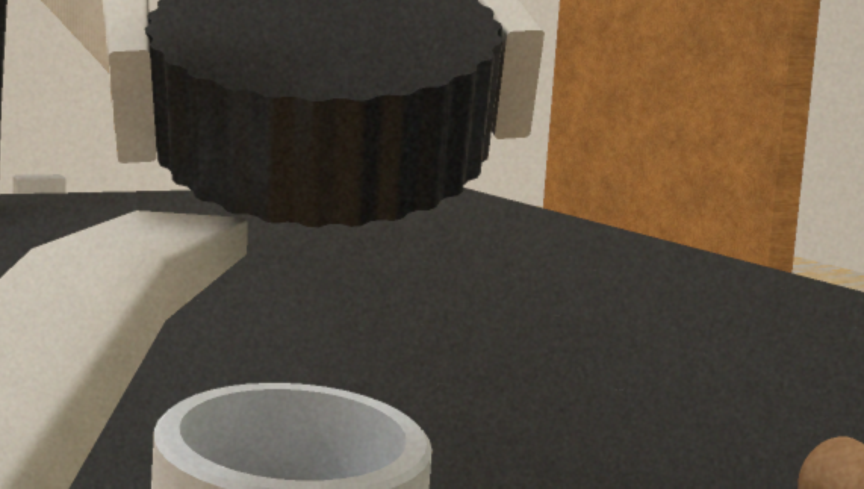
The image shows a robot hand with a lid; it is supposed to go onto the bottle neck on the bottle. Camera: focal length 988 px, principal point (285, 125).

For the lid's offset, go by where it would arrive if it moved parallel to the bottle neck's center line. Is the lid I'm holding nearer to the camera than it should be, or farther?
It's nearer than it should be.
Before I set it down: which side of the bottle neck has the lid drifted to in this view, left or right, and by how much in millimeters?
Right, 1.5 millimeters
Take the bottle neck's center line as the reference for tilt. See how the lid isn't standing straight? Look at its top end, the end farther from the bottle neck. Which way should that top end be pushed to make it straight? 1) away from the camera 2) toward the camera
1
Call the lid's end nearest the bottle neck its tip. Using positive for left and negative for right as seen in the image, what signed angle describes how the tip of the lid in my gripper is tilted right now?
-2°
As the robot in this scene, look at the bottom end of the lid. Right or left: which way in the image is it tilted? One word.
right
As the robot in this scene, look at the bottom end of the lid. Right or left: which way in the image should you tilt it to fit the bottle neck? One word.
left
